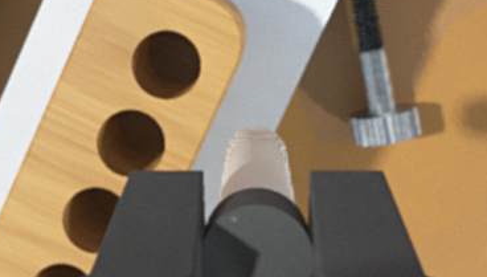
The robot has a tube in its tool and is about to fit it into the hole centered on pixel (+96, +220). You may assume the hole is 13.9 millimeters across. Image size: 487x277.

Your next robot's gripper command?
Move the tube 32 mm left and 16 mm down in the image. Then push it straight in.
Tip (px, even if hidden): (256,154)
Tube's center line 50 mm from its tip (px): (256,237)
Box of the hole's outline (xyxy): [62, 187, 130, 254]
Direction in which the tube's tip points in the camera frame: [0.02, -0.10, 0.99]
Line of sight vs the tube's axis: 12.0°
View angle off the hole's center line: 19.5°
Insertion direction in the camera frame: [0.03, -0.10, 0.99]
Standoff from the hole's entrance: 12 mm
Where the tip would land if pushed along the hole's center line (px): (256,141)
